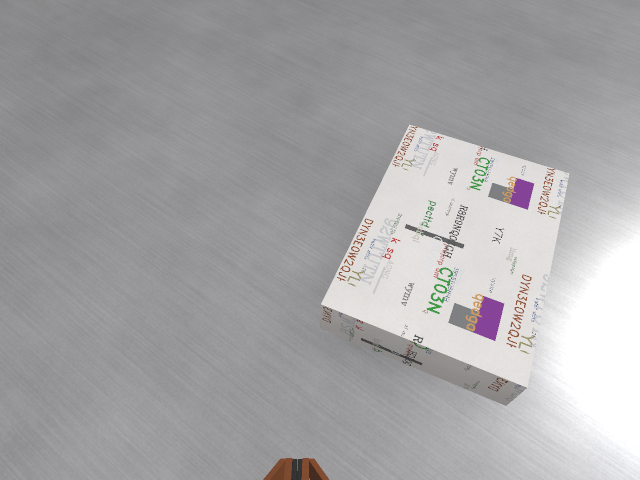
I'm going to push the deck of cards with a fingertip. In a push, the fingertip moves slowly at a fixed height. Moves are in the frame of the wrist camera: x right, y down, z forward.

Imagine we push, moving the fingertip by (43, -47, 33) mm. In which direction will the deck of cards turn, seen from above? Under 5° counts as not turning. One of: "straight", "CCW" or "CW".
straight

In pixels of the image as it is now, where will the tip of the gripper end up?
(418, 297)
